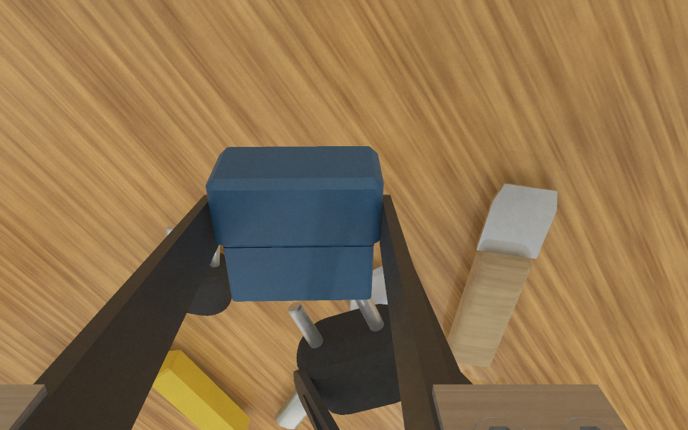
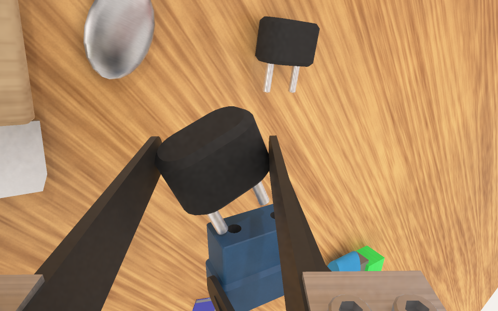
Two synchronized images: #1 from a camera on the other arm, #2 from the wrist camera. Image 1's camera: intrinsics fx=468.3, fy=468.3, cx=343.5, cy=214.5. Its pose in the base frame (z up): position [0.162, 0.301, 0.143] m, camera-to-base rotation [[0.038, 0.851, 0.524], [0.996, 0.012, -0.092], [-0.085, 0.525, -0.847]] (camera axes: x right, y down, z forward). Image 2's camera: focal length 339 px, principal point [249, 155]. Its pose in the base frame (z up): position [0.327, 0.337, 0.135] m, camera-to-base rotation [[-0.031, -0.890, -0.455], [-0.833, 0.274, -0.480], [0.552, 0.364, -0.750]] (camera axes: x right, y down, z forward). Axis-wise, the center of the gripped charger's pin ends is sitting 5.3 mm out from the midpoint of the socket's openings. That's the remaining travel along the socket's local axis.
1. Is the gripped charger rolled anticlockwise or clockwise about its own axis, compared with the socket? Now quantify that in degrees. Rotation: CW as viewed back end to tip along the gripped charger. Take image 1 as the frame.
1° anticlockwise

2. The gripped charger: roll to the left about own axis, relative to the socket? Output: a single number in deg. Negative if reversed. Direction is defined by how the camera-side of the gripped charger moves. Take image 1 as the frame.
+1

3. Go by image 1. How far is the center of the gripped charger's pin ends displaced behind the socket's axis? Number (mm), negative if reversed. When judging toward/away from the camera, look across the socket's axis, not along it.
-1.6

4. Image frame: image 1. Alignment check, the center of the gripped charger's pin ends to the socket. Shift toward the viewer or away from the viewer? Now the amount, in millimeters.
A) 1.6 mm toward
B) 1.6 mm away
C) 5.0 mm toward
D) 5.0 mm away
B

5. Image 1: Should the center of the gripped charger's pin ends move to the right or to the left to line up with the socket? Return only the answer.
Left

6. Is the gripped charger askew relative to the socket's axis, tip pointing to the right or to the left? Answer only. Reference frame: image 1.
Left

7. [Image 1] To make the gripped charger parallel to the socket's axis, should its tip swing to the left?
No

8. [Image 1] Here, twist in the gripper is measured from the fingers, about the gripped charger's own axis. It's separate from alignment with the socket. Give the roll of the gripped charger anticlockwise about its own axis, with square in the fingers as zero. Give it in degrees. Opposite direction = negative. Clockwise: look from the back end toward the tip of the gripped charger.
+29

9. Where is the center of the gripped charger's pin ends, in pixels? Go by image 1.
[325, 297]

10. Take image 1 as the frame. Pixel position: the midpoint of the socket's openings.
[303, 279]

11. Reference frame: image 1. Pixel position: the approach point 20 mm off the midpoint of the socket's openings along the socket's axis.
[306, 331]

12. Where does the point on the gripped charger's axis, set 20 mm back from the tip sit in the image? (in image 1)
[351, 342]

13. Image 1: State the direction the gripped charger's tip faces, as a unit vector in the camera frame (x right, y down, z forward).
[-0.37, -0.77, -0.52]

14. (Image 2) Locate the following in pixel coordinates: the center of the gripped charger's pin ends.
[244, 216]

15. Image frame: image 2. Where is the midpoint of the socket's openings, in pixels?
[256, 221]

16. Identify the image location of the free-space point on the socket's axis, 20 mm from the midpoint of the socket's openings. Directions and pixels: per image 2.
[256, 176]

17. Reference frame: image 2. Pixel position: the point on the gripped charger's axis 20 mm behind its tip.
[223, 176]

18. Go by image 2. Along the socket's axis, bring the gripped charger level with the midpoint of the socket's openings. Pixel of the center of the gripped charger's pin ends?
[244, 227]

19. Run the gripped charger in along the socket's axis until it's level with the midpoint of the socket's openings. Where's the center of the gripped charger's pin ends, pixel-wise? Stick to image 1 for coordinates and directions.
[324, 282]

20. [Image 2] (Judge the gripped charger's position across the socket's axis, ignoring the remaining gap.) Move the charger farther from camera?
Yes

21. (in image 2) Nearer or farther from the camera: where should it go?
farther
